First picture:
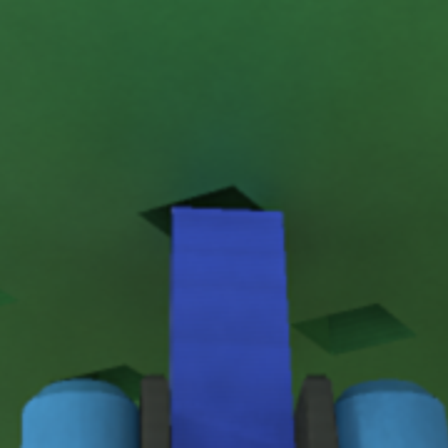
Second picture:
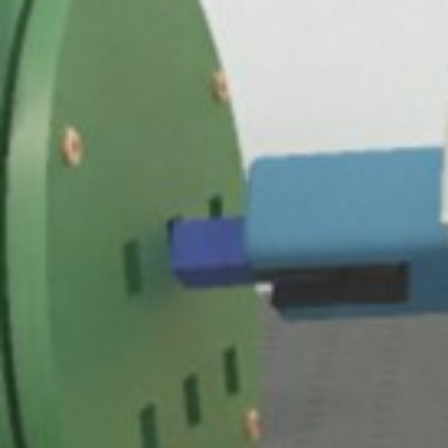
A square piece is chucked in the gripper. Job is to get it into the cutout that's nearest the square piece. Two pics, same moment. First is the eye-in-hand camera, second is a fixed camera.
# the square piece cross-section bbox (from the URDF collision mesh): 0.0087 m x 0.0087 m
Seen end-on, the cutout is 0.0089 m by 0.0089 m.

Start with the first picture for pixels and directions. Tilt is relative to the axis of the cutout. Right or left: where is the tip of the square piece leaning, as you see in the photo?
right
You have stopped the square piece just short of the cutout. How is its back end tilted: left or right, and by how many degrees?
Left, 3°
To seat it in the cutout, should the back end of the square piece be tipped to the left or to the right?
right
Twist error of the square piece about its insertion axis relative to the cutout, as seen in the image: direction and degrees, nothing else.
clockwise 33°
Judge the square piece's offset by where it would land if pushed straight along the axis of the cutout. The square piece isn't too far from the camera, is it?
Yes, it is.
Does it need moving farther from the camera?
No.
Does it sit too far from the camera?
Yes.
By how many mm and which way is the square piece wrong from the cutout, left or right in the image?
1 mm right
